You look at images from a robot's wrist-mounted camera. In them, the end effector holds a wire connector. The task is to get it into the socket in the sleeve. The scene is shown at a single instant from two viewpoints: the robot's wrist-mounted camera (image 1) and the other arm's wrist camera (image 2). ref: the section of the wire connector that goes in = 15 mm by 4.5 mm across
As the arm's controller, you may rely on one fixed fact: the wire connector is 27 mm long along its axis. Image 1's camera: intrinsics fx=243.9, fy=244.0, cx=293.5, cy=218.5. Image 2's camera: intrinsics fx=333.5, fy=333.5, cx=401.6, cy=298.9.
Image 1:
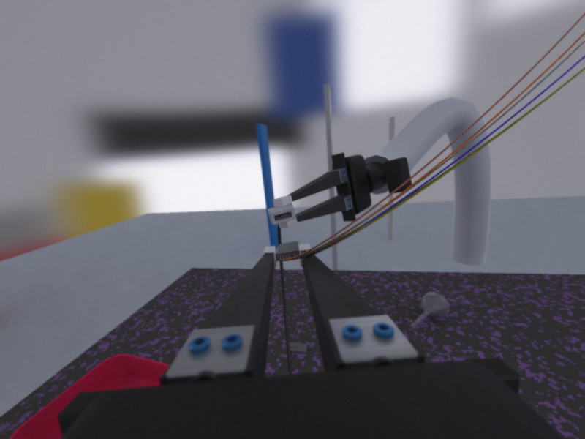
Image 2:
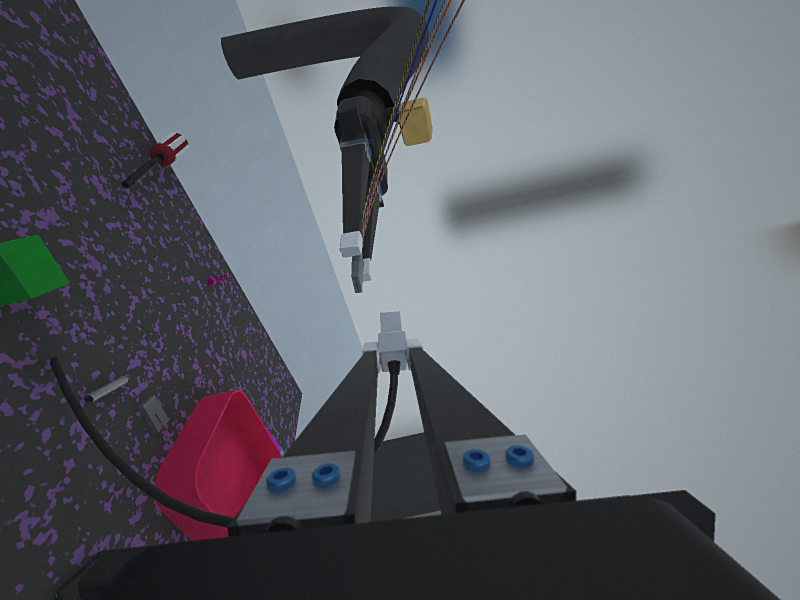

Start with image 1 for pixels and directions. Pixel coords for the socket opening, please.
(283, 216)
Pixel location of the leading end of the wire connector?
(289, 245)
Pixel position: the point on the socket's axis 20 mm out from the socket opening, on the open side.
(285, 219)
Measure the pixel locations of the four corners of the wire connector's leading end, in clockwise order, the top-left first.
(279, 244), (298, 240), (299, 246), (280, 249)
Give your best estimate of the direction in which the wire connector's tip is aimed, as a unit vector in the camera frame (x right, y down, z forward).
[0.02, -0.16, 0.99]
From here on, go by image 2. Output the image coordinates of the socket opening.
(390, 322)
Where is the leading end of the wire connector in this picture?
(356, 284)
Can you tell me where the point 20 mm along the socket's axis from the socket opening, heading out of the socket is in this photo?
(388, 292)
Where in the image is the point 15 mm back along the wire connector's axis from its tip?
(357, 267)
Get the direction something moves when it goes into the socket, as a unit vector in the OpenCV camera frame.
[0.09, 0.82, -0.56]
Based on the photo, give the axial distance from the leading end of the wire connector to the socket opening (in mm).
29.3
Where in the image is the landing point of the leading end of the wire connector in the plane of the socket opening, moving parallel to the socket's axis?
(357, 327)
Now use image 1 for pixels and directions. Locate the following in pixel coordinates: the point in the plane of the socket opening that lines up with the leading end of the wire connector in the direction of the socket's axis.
(285, 236)
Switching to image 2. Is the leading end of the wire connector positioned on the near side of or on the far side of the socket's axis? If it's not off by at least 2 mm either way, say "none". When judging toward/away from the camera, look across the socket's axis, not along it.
far side
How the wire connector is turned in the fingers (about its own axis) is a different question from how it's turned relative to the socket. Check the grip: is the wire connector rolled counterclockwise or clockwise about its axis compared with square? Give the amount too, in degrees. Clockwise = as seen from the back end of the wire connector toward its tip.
8 degrees counterclockwise
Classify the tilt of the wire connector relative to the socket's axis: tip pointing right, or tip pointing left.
left
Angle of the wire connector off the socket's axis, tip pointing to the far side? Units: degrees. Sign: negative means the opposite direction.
-9
